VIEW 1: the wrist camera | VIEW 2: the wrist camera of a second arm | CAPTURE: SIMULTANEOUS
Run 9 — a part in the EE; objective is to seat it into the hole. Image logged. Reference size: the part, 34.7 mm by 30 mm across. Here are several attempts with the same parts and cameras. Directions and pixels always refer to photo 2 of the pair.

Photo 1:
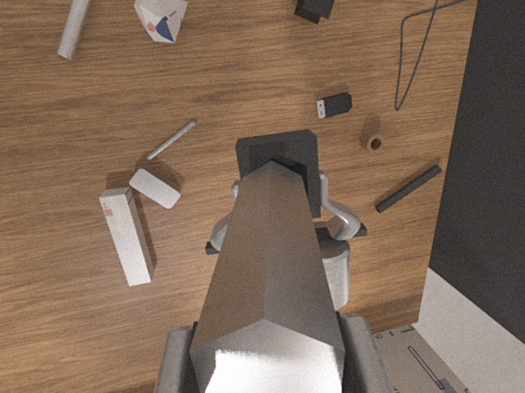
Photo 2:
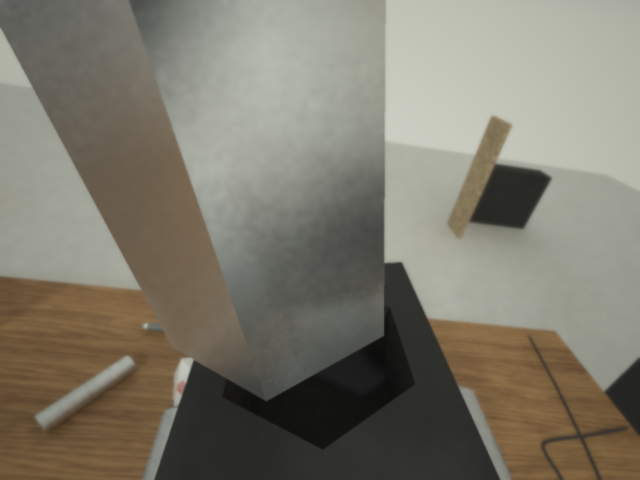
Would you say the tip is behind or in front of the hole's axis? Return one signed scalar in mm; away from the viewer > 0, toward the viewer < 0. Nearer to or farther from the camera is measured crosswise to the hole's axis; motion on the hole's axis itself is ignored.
0.6
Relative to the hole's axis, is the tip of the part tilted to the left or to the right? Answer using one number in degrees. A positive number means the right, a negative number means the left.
4
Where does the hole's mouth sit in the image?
(317, 346)
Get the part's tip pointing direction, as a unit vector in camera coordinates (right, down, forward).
[0.10, 0.83, 0.55]

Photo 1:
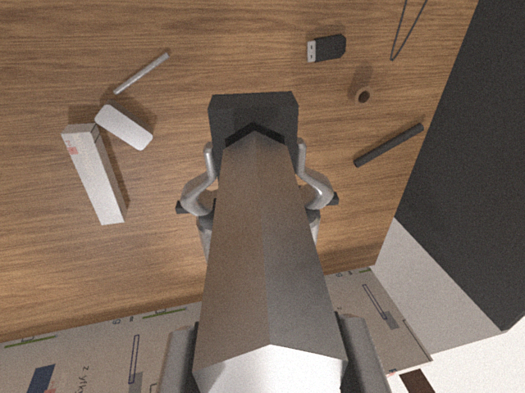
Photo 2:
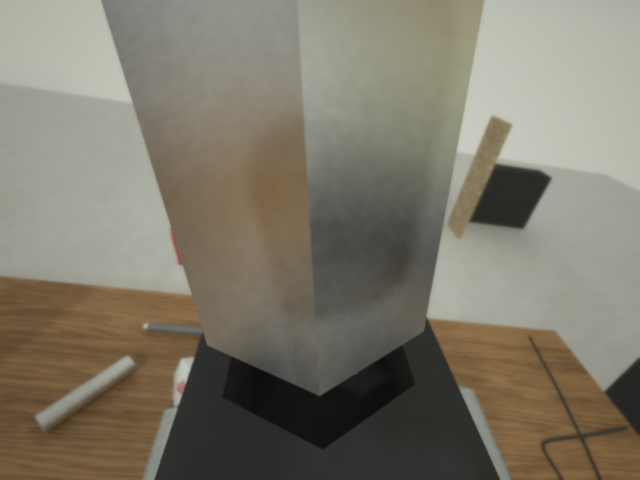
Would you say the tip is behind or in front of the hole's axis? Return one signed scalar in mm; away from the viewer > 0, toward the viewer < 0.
0.0
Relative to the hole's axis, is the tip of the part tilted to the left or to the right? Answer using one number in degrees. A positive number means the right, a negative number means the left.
0
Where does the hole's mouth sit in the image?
(317, 346)
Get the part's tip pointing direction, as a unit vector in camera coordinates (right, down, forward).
[0.03, 0.85, 0.53]

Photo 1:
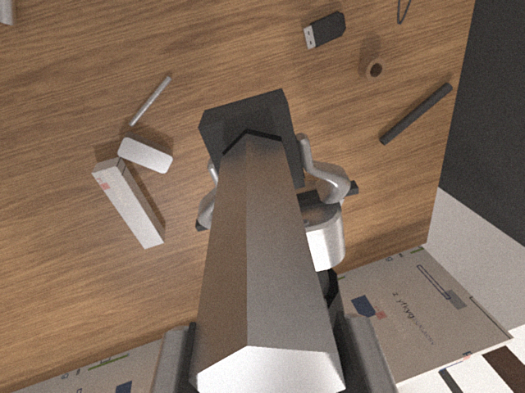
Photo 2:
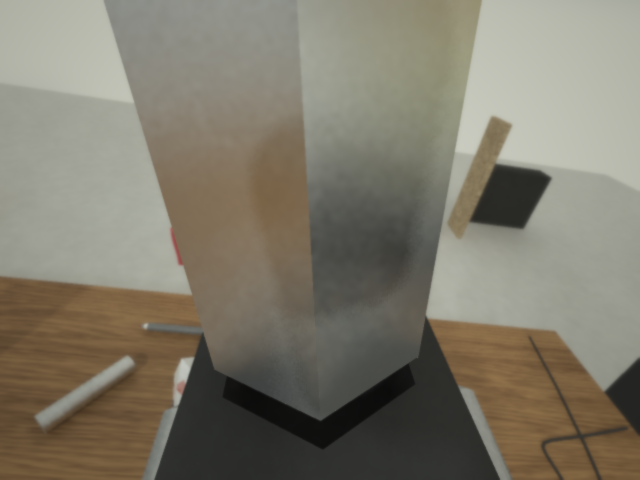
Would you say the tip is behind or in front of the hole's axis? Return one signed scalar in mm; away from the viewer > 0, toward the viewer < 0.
0.1
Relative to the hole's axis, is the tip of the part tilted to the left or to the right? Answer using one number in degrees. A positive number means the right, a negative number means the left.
0
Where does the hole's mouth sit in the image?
(317, 346)
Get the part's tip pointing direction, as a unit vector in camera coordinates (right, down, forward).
[0.03, 0.85, 0.52]

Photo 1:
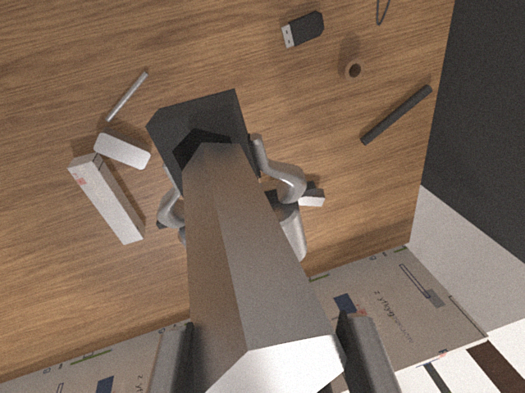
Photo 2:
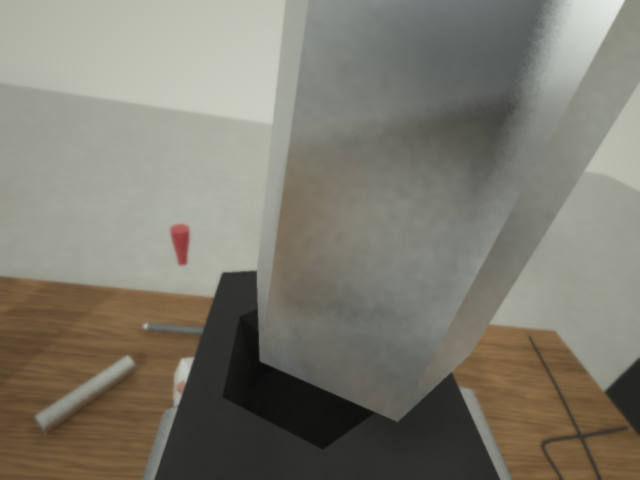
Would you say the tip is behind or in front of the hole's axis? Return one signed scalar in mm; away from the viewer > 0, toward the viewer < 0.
-2.5
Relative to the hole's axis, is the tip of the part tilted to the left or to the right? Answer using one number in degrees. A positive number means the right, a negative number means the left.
-12
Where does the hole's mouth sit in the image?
(317, 346)
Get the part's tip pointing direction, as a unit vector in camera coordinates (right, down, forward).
[-0.18, 0.84, 0.51]
